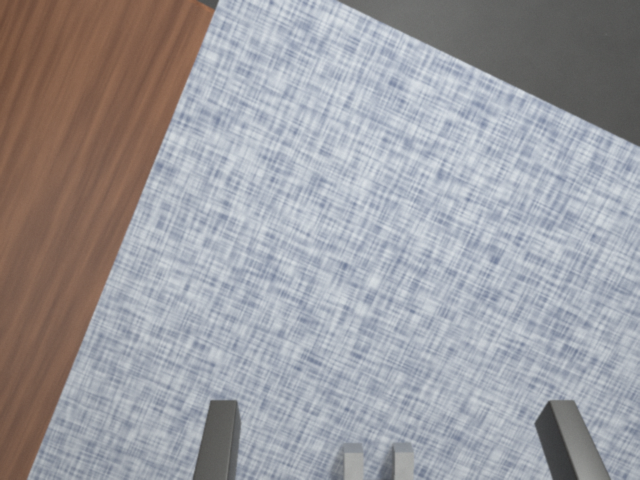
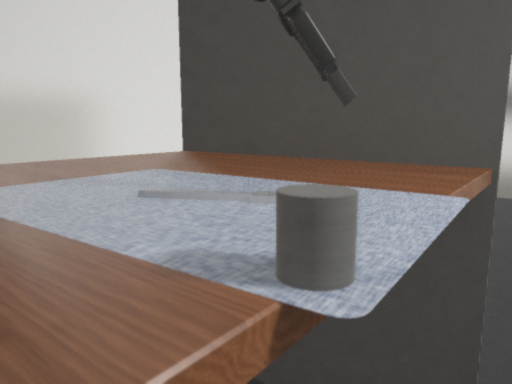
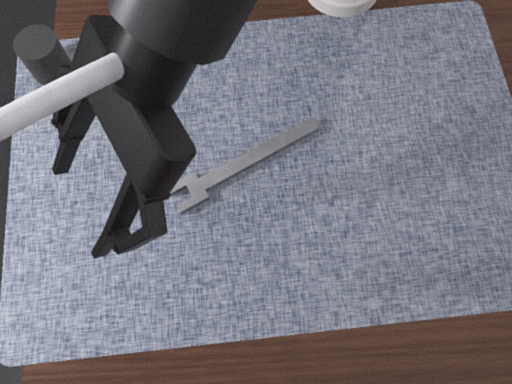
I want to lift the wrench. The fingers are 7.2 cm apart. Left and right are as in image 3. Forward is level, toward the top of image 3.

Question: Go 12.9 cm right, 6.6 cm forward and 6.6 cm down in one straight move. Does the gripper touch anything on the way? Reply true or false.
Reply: false
